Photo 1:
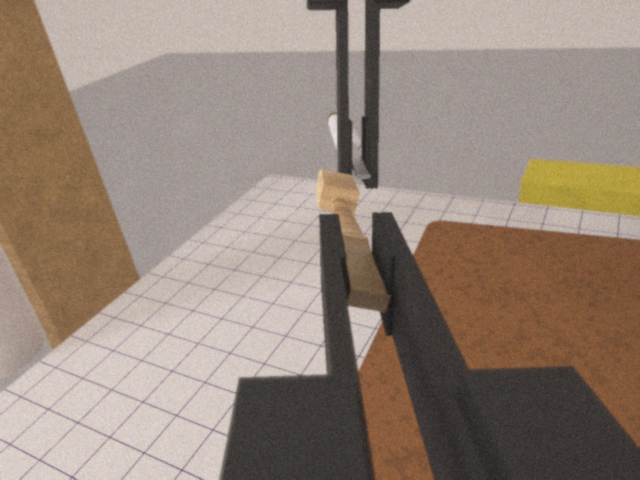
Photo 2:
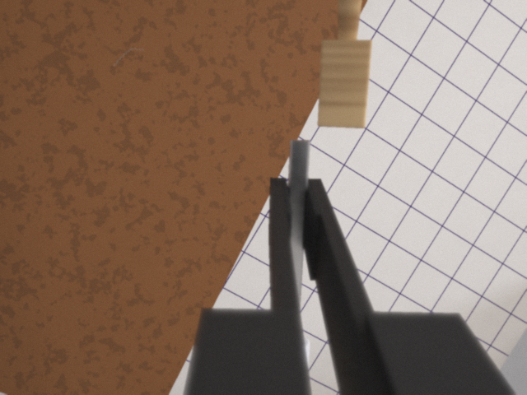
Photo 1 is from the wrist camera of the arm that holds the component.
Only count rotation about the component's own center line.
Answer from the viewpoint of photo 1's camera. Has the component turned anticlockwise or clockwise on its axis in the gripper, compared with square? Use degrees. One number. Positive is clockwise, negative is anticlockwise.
+14
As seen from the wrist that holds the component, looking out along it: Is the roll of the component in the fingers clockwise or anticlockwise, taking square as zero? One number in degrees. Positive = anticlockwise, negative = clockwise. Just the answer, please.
-14
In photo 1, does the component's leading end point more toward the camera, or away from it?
Away
